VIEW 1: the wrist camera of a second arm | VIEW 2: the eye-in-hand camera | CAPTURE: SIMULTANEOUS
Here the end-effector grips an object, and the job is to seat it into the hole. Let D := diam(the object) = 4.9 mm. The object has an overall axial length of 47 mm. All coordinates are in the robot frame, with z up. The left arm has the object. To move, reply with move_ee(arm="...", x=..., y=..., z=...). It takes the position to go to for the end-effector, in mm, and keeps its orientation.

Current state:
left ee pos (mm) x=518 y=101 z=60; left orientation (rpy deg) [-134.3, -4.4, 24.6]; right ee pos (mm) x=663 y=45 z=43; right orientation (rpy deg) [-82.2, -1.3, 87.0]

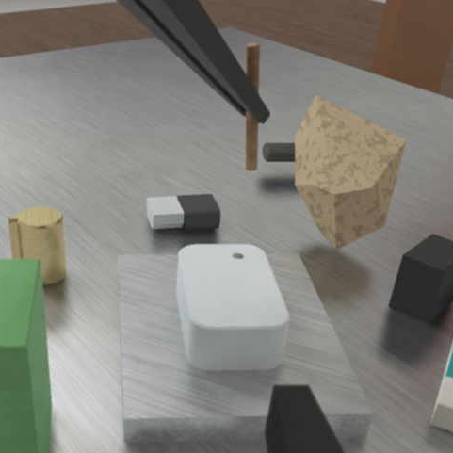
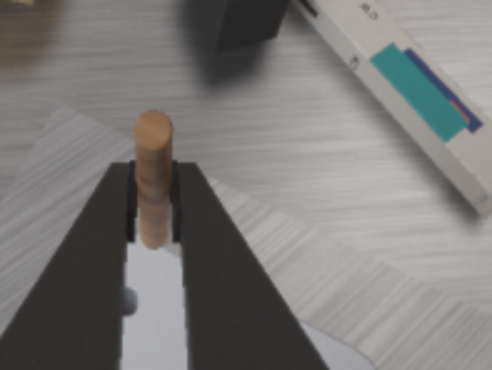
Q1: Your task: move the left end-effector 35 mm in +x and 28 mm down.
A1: move_ee(arm="left", x=553, y=101, z=32)
